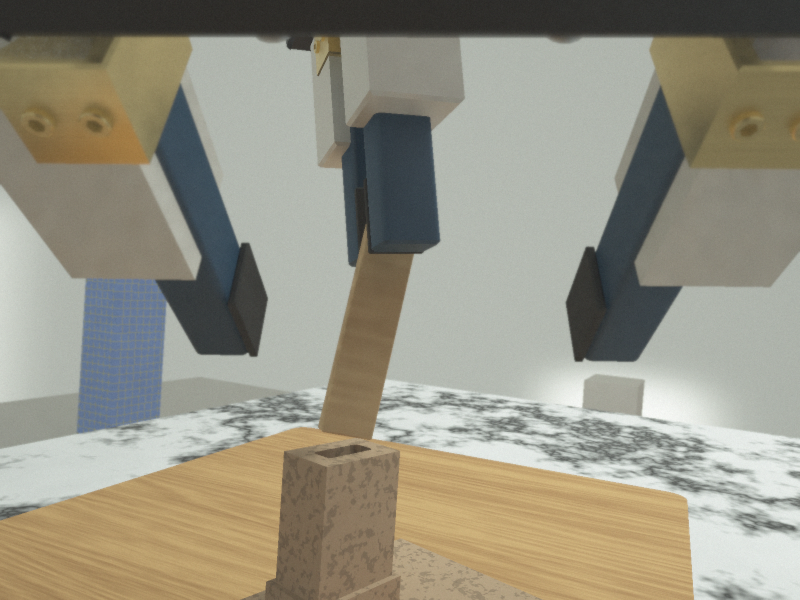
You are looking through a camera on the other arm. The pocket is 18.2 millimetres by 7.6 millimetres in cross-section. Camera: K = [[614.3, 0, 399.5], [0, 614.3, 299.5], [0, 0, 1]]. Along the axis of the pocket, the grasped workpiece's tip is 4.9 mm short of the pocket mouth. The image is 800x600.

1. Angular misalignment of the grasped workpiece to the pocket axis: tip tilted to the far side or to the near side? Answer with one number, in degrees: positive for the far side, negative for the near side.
-5

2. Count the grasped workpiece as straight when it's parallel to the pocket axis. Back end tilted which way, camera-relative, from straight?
Away from the camera.
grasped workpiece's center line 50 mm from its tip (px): (381, 275)

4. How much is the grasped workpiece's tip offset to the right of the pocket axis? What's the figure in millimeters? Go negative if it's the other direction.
0.0
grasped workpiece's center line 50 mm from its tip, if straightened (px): (355, 270)

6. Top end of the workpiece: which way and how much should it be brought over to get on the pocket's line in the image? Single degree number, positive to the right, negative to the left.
-9°
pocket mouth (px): (343, 450)
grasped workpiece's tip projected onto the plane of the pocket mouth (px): (343, 450)

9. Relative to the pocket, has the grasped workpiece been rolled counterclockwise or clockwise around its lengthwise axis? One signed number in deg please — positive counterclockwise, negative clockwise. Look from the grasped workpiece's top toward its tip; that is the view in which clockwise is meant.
-27
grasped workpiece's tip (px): (344, 434)
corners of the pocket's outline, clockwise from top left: (312, 452), (356, 443), (373, 449), (329, 458)
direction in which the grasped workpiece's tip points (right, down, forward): [-0.22, 0.97, -0.09]

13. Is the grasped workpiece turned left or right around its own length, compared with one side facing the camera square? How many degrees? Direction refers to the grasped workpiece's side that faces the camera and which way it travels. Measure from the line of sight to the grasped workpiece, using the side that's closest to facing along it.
right, 18 deg
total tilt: 11 deg
